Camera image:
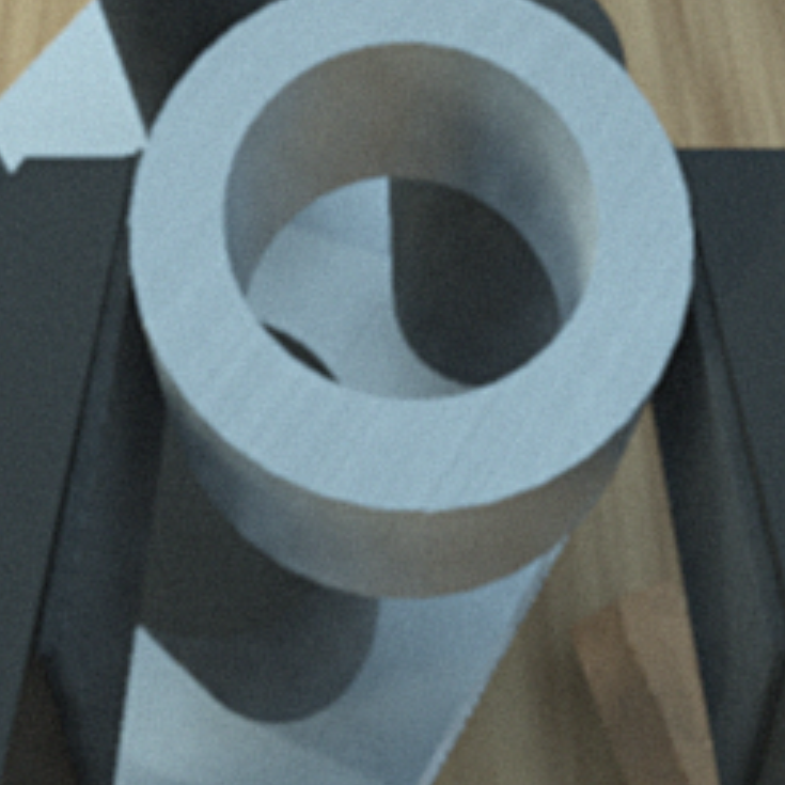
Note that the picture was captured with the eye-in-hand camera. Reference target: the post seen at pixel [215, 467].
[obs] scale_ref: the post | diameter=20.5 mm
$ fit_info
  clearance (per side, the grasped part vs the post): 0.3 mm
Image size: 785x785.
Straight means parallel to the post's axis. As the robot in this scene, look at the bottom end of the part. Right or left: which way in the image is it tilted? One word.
left

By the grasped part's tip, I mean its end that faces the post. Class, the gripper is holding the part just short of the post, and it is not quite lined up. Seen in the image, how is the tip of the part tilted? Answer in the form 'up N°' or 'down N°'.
down 4°

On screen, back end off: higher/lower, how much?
Higher, 4°

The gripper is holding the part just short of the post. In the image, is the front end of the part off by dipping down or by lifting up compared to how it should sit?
down

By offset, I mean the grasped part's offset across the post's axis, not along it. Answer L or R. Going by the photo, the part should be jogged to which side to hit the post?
L

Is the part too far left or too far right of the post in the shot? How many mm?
Right, 13.3 mm

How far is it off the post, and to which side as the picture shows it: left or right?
13.3 mm to the right

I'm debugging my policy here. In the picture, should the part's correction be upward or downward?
Downward
